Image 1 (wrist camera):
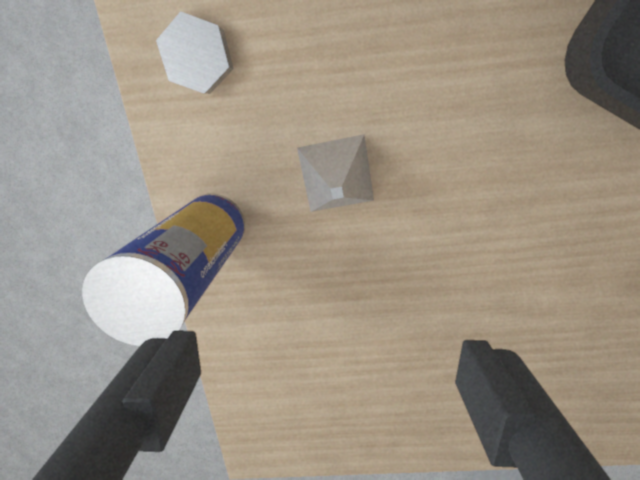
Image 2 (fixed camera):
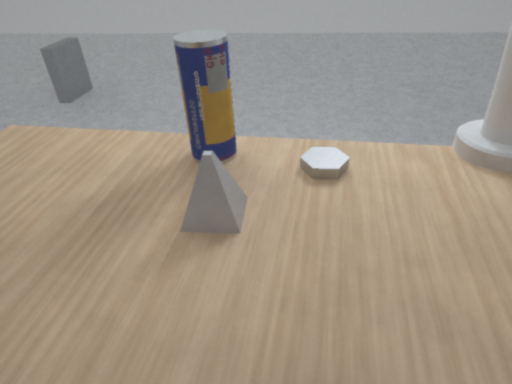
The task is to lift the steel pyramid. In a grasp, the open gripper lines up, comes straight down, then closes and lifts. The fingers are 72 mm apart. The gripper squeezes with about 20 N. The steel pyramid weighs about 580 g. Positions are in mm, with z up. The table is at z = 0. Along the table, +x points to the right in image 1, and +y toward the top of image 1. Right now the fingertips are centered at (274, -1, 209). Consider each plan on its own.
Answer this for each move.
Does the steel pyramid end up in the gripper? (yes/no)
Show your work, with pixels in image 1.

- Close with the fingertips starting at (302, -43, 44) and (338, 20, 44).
Open fingertips: (368, 256) and (424, 174)
Their height above the table: 44 mm
Way in: clear.
Between the pads: nothing. They close 26 mm to the side of it.
Answer: no

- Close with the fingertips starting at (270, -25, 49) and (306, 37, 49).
Open fingertips: (325, 236) and (380, 149)
Their height above the table: 49 mm
Way in: clear.
The fingers overlap it by 15 mm from their tips.
They meet a corner or a slope.
That's too steep for friction to hold.
Answer: no
